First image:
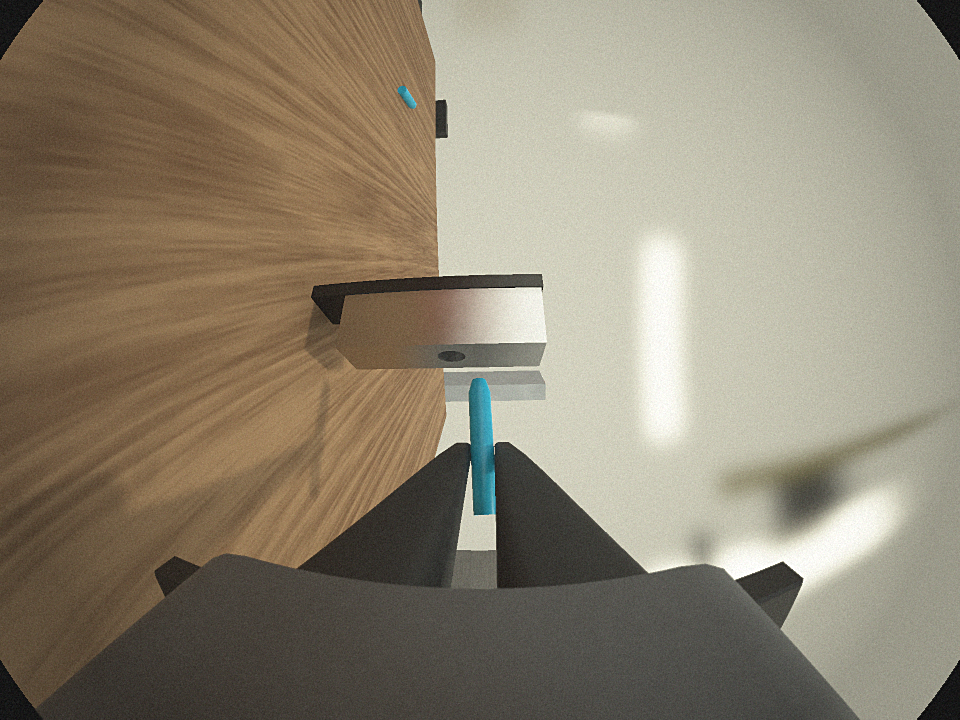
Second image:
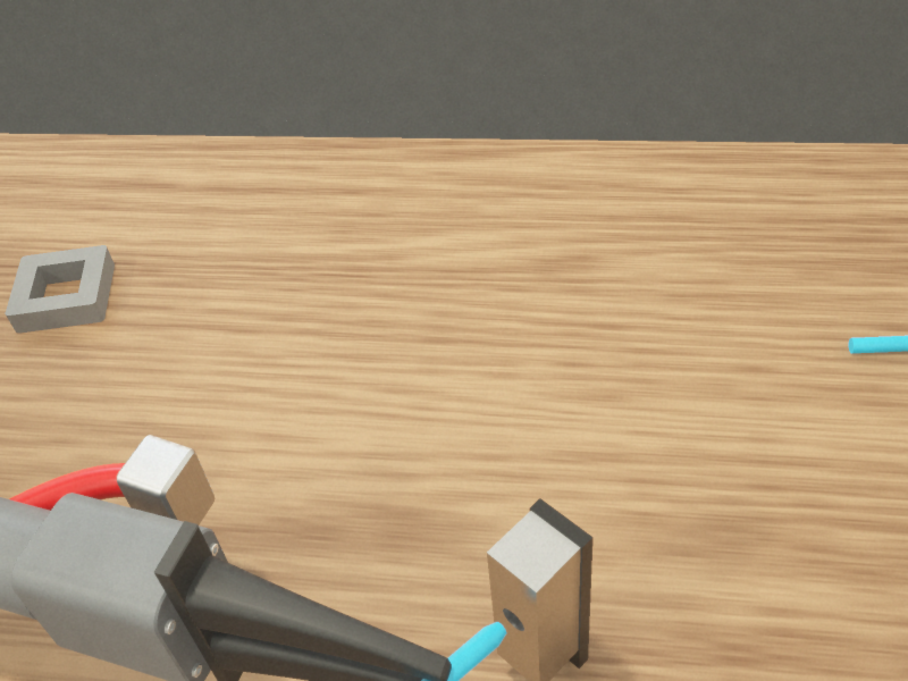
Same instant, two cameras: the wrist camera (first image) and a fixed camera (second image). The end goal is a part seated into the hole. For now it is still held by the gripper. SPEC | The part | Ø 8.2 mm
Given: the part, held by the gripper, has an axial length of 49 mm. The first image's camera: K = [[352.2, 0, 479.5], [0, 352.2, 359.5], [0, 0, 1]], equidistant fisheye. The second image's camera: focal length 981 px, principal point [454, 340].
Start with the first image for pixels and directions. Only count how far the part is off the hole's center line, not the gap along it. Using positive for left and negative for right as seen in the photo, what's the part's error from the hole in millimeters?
-10 mm

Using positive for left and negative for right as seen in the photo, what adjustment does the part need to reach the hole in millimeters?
+10 mm

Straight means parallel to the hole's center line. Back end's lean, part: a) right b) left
a

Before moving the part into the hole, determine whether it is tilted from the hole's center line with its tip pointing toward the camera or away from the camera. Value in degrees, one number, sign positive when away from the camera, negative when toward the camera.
4

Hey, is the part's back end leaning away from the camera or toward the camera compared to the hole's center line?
toward

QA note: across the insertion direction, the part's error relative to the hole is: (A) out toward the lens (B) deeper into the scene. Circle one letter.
B
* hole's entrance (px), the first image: [451, 356]
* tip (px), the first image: [478, 380]
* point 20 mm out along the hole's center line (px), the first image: [450, 407]
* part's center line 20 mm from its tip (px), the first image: [481, 432]
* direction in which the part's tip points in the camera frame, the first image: [-0.05, -0.90, 0.44]
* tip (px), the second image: [501, 628]
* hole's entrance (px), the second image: [513, 619]
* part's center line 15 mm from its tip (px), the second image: [470, 654]
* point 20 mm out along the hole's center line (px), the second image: [475, 657]
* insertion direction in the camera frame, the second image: [0.70, -0.55, 0.45]
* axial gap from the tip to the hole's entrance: 9 mm
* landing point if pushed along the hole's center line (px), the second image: [518, 611]
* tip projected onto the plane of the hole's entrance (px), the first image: [478, 358]

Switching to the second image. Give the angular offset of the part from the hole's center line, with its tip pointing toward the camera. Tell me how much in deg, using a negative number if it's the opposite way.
-1
